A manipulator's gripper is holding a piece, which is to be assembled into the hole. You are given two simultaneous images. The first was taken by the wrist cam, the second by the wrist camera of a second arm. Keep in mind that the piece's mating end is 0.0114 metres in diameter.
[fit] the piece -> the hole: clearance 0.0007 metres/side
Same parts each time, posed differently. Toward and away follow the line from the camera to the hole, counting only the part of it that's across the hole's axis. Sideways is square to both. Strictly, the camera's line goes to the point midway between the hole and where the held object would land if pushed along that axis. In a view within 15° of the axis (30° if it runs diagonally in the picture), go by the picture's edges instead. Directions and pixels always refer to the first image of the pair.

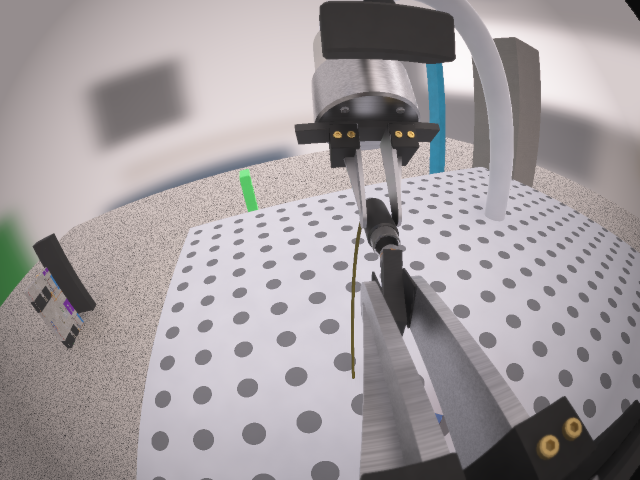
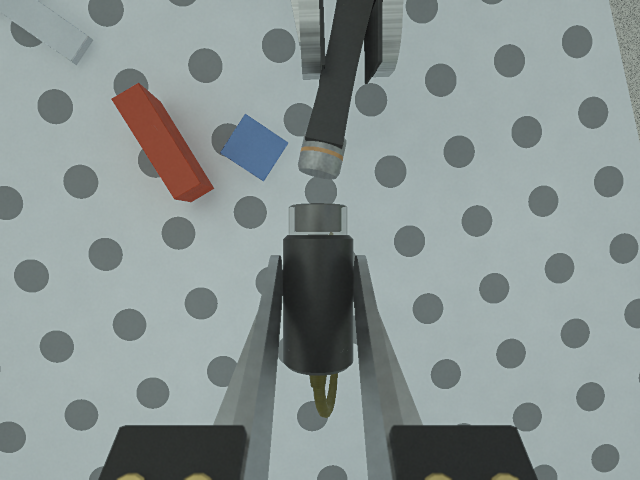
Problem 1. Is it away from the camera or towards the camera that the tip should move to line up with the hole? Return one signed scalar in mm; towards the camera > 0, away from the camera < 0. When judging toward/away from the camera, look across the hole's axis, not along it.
-2
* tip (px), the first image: [391, 252]
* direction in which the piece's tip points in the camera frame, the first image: [0.24, -0.58, 0.78]

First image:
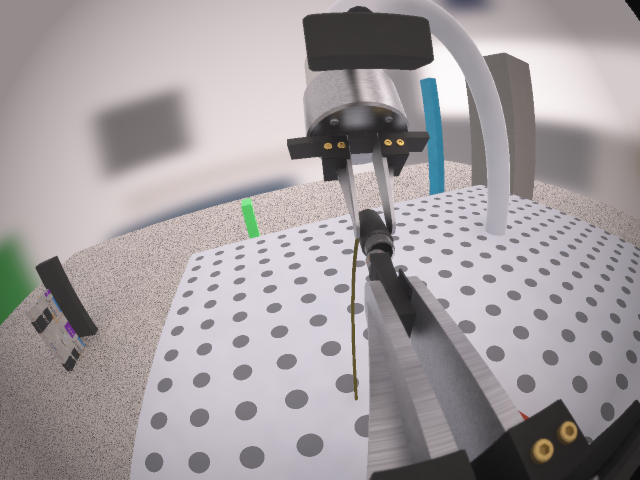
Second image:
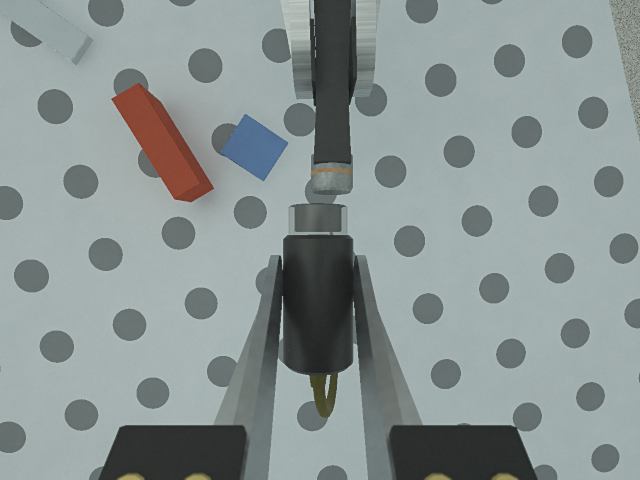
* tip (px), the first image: [375, 257]
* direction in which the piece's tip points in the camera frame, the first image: [0.02, -0.47, 0.88]

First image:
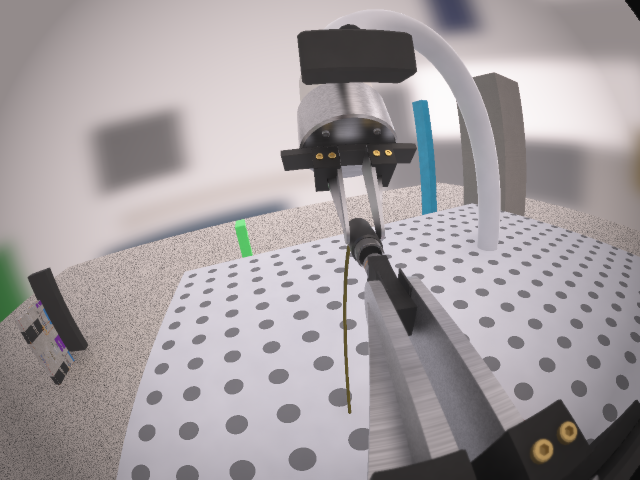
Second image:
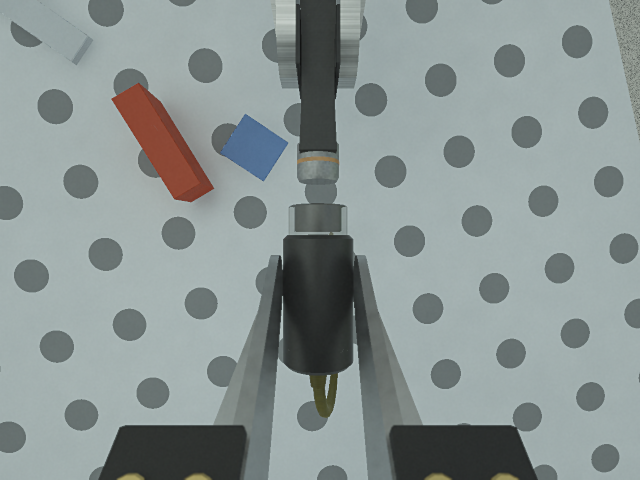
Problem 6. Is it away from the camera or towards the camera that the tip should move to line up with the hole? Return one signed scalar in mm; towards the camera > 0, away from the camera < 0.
0
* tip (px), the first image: [373, 262]
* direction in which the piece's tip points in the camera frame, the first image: [0.00, -0.39, 0.92]

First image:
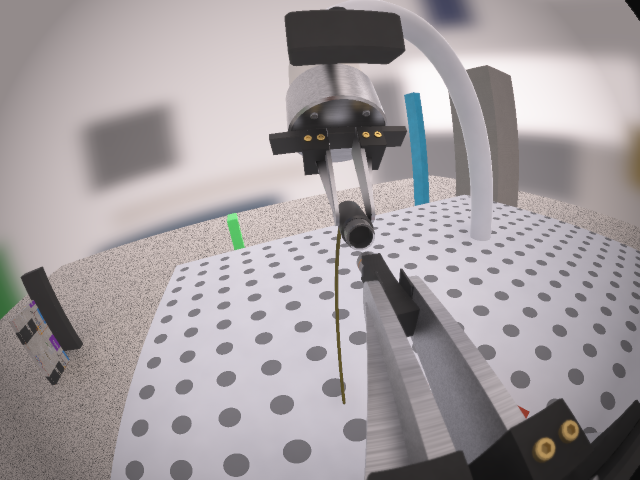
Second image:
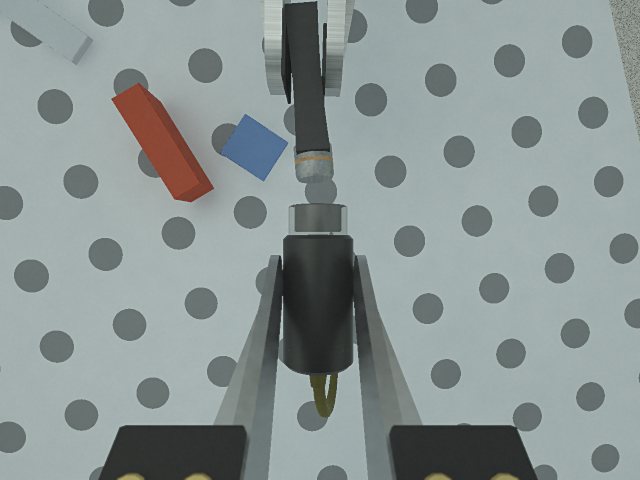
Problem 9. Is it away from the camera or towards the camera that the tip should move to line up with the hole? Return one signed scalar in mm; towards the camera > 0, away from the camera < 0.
+8
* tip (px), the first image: [366, 259]
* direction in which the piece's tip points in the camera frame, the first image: [-0.12, -0.44, 0.89]

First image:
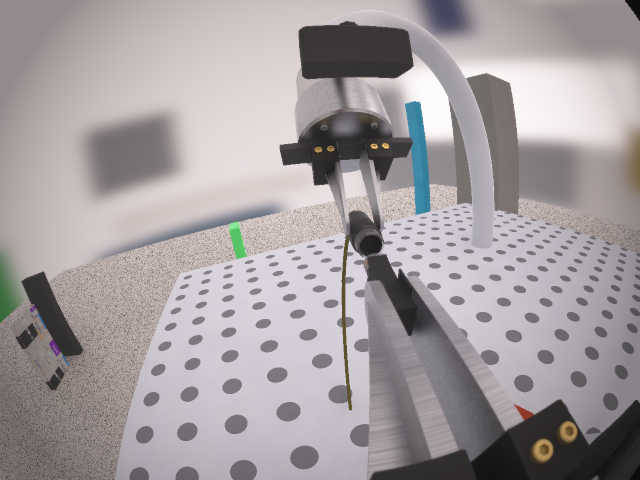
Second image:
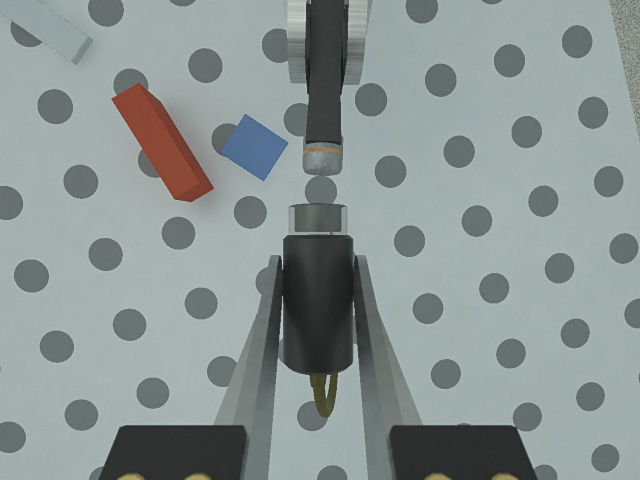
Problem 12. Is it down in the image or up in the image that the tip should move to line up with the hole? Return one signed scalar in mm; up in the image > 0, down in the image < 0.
+5
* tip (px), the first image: [373, 262]
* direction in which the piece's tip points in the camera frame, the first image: [0.00, -0.39, 0.92]

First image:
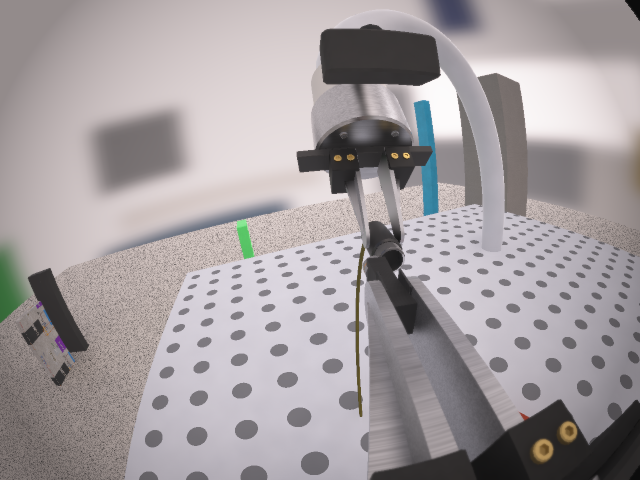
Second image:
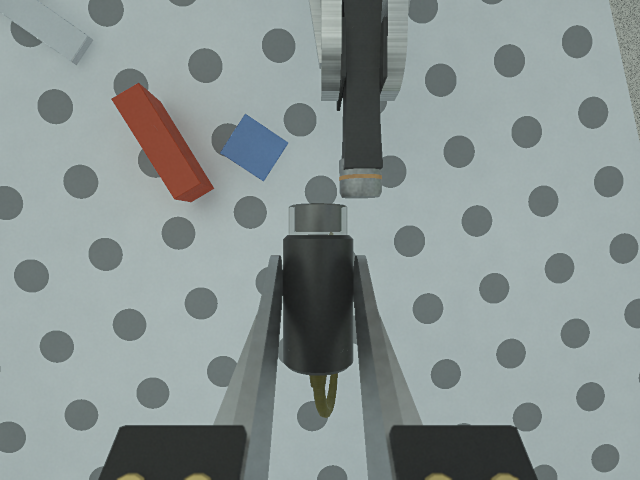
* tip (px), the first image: [372, 264]
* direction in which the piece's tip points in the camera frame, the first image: [-0.01, -0.34, 0.94]
